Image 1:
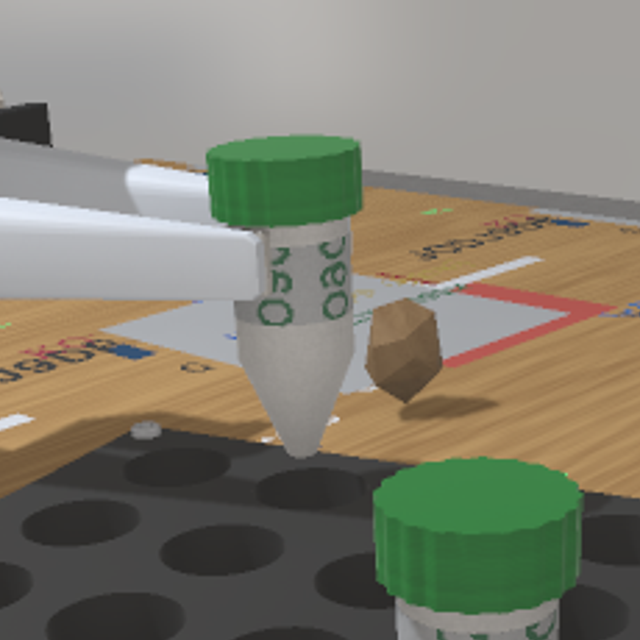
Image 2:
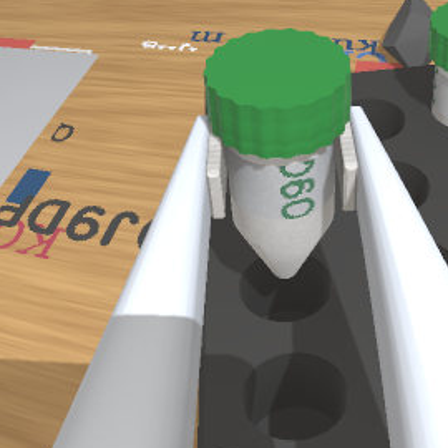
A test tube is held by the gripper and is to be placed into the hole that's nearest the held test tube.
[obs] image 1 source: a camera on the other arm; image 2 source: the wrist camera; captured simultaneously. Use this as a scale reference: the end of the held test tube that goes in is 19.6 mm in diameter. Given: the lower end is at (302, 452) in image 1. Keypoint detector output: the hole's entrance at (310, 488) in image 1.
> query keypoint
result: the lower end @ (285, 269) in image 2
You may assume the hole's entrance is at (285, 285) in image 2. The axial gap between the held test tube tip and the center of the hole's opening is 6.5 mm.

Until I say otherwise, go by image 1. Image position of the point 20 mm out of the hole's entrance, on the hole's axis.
(304, 377)
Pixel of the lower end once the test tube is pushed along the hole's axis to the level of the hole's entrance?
(304, 487)
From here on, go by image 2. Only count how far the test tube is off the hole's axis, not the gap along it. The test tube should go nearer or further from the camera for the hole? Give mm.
Further, 1.2 mm.
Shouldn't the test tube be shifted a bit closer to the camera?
No
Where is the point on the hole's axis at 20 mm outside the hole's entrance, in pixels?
(282, 221)
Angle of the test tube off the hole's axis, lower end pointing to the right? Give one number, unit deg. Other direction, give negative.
0
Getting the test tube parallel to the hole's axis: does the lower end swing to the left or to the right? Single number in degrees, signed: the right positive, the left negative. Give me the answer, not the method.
0
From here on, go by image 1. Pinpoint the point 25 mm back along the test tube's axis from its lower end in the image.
(293, 309)
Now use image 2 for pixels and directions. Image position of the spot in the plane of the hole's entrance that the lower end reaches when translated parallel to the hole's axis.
(285, 289)
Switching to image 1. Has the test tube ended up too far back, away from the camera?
Yes
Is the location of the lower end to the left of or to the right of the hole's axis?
left
